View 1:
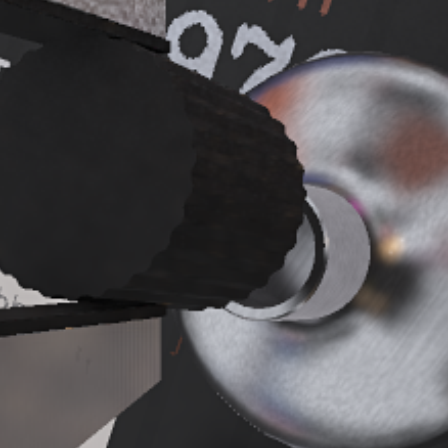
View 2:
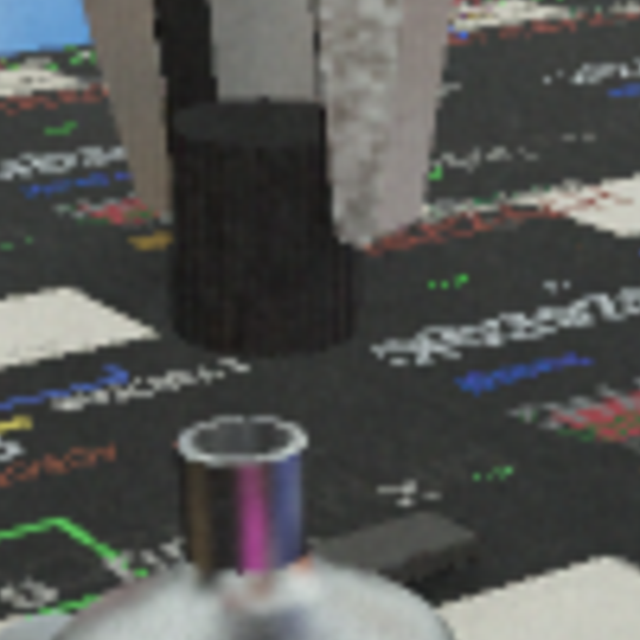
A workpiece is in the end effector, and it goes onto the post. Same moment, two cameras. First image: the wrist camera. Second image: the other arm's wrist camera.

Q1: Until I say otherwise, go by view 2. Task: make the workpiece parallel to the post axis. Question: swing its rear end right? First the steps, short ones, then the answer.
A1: Leading end at (265, 325)
20 mm back along its center line: (265, 147)
If it were straight, that would be at (258, 145)
The difference has a component of 6.9 px right
At about 9.47 px/mm, that's 6.9 / 9.47 = 0.7 mm
Its rear end leans asin(0.7 / 20) = 2° that way, so its leading end points left
Final answer: no

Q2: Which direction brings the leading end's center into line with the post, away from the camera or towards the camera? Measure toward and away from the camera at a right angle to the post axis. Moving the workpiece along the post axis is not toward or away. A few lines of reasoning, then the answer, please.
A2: View 2: leading end at (265, 325), post at (241, 438)
View 1: leading end at (200, 199), post at (258, 249)
Let g be the gap along the axis, d the offset away from view 2's camera, and s the offset to the right in view 2
s ≈ 3.2 mm
In view 2 it looks 12.2 mm out along the axis: 0.94 g + 0.34 d = 12.2
In view 1 it looks -4.2 mm across the axis (down is positive): 0.7 d - 0.72 s = -4.2
Solving: g = 14.0 mm, d = -2.7 mm
Final answer: away

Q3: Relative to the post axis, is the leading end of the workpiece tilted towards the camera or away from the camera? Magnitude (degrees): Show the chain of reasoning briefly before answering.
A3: If it were straight, the workpiece would be seen about 73° from end-on
It's seen about 70° from end-on
Its rear end leans 73 - 70 = 3° towards the camera, so its leading end points away from the camera
Final answer: 3° away

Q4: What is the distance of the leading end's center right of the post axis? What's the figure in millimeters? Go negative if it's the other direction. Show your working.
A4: Leading end at (265, 325), post at (241, 438)
Gap along the axis ≈ 14.0 mm
Pushed straight on, it lands at (270, 446)
Its miss has a component of 28.5 px right
Scale that way ≈ 9.02 px/mm
Offset = 28.5 / 9.02 = 3.2 mm
Final answer: 3.2
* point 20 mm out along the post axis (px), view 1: (170, 243)
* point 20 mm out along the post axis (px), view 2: (234, 266)
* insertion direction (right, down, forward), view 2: [0.01, 0.94, 0.34]
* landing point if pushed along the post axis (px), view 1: (260, 207)

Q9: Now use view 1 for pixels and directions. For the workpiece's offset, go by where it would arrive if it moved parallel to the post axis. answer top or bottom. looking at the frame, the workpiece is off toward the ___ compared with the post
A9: top

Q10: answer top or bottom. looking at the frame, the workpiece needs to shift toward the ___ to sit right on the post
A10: bottom
